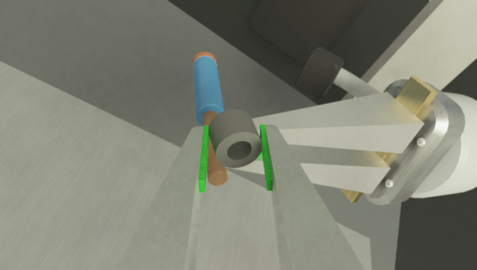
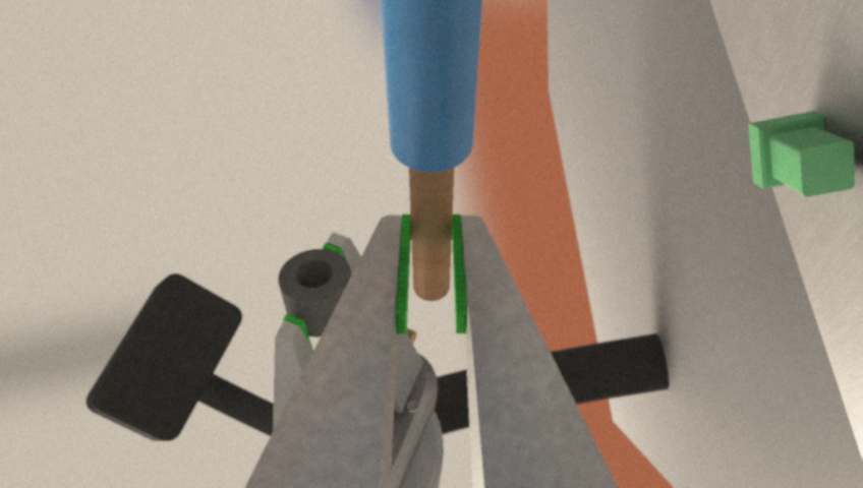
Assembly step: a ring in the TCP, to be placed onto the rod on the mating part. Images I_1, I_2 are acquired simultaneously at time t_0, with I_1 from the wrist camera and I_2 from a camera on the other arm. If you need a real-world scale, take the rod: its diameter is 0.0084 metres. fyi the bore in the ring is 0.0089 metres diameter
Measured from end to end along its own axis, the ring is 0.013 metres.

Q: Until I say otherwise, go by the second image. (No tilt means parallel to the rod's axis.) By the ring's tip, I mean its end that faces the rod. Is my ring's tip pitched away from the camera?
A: Yes.

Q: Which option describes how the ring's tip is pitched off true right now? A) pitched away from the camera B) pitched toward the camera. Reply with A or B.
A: A

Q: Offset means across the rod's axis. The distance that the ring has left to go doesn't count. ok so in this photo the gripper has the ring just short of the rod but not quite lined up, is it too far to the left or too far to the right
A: too far to the left

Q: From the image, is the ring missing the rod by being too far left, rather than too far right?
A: Yes

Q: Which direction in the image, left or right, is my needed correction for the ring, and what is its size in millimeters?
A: Right, 27 mm

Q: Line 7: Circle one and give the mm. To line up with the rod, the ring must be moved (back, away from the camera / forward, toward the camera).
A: Forward, toward the camera, 9 mm
